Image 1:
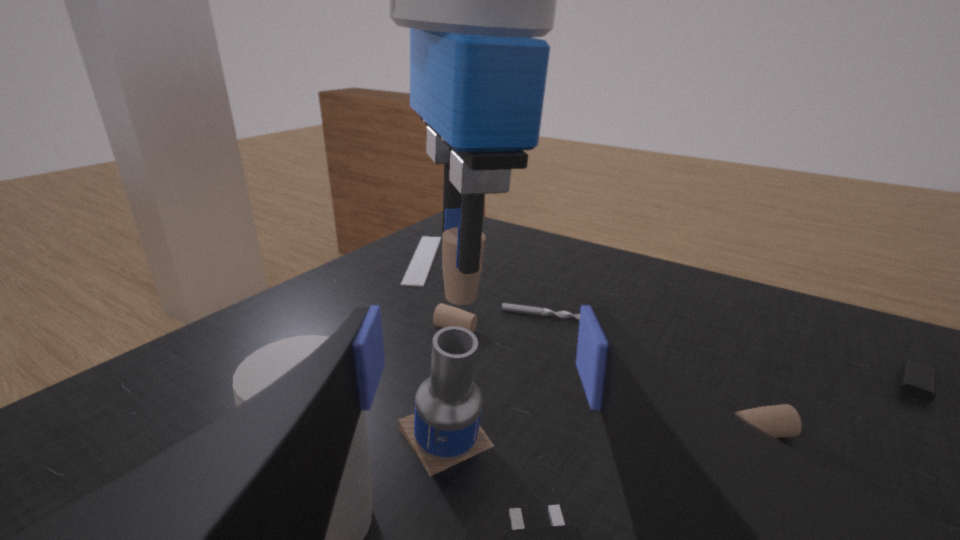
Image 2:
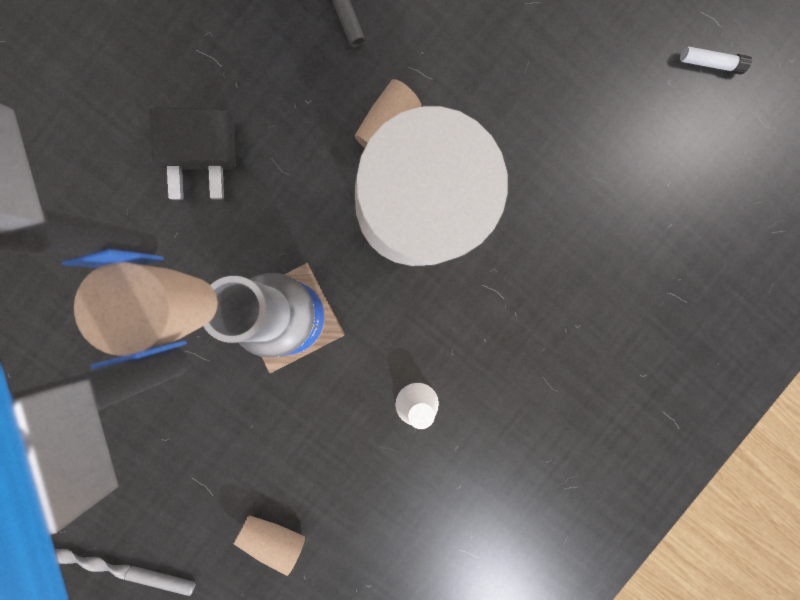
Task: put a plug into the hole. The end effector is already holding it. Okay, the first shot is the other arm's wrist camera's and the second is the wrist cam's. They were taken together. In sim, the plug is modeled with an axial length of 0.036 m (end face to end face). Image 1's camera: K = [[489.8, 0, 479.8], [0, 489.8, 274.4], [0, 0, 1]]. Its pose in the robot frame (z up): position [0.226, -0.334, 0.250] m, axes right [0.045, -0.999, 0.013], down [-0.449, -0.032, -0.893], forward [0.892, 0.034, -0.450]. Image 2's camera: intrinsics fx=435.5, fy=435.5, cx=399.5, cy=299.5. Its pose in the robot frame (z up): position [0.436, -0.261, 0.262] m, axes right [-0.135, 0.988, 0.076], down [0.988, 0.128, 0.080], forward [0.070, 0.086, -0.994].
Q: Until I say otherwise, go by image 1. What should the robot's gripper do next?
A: Tilt the plug's tail end 2 degrees right and 6 degrees toward the camera, pivoting on its tip. Then guide it straight in.
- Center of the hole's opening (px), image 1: (455, 341)
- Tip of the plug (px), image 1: (460, 296)
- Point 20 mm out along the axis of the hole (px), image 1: (458, 315)
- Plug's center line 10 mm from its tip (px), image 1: (461, 280)
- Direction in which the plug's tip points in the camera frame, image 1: [-0.07, 0.87, 0.49]
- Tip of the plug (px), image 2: (191, 302)
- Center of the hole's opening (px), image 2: (232, 309)
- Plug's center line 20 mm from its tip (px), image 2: (158, 305)
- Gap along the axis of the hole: 33 mm
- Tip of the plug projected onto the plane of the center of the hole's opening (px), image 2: (232, 309)
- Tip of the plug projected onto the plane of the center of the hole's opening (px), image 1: (455, 341)

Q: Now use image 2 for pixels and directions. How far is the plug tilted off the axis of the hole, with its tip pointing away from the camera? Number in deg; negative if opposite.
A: 3

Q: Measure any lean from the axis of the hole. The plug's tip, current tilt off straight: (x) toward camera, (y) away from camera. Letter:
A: y
